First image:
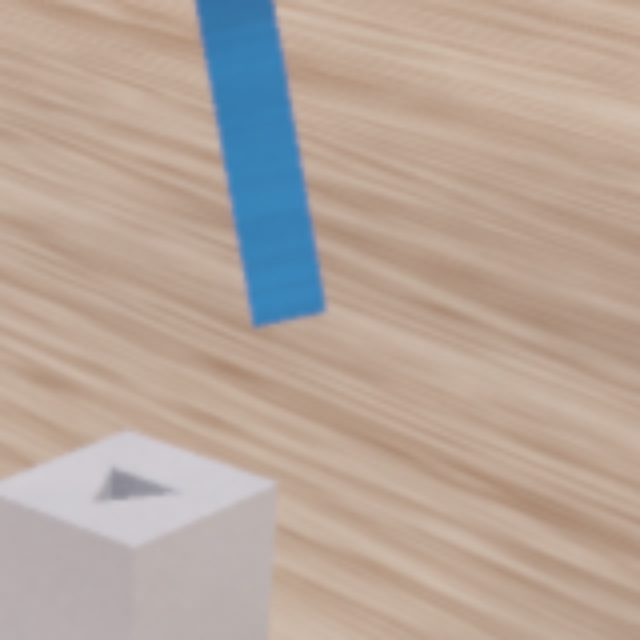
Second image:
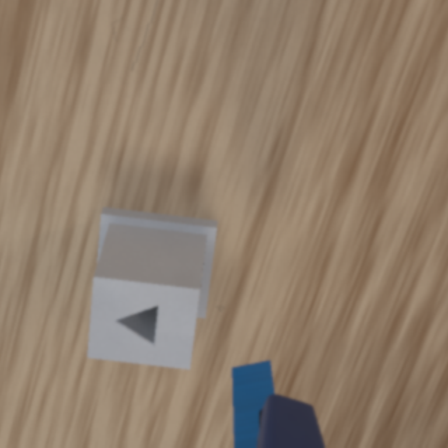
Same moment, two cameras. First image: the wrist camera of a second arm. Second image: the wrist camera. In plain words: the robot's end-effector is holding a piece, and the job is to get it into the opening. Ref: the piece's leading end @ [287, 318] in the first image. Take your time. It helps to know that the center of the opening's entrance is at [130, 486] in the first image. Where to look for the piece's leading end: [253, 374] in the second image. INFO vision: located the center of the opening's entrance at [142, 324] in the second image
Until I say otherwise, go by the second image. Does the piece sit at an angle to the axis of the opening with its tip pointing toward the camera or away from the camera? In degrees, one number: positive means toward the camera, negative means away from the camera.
-17.7
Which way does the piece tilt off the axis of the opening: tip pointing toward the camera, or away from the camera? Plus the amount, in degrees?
17.7° away
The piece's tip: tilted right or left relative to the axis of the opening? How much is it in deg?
1.0° left
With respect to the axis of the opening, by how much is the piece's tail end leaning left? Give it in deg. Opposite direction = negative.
-1.0
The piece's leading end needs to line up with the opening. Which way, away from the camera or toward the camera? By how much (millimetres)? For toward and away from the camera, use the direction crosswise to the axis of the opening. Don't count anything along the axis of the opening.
1 mm toward
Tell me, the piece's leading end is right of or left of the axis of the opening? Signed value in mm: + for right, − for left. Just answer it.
+24
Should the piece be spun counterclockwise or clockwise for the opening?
Counterclockwise
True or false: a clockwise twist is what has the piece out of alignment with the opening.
True
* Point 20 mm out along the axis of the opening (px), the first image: [136, 292]
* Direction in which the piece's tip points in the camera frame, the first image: [0.20, 0.94, 0.29]
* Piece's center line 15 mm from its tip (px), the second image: [255, 402]
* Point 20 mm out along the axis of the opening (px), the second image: [130, 384]
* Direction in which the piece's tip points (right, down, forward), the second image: [-0.04, -0.11, 0.99]
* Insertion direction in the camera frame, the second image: [0.01, -0.40, 0.91]
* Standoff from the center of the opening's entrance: 12 mm
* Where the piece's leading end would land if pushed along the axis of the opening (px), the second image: [254, 339]
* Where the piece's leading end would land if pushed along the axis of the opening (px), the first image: [280, 425]
